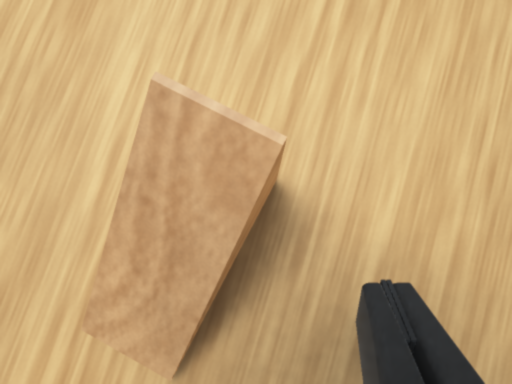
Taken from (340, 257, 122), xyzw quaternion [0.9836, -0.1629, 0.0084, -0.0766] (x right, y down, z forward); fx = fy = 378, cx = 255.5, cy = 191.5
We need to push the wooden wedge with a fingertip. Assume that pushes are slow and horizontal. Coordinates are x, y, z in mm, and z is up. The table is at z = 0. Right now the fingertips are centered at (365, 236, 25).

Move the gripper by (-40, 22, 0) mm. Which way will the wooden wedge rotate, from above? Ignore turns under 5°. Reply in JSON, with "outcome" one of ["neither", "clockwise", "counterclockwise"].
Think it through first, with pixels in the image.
The push goes from (381, 299) to (199, 266).
In the image, it goes mostly left.
The center of mass is at (190, 219). Projected to the push's height, it's at (183, 216).
The push's line passes below the center of mass.
Pushing left, below the center of mass, turns it clockwise.
Answer: {"outcome": "clockwise"}

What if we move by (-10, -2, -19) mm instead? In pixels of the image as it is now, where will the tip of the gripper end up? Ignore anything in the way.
(332, 309)

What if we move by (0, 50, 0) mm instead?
(311, 117)

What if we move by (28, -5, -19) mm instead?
(453, 277)

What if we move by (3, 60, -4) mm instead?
(308, 86)
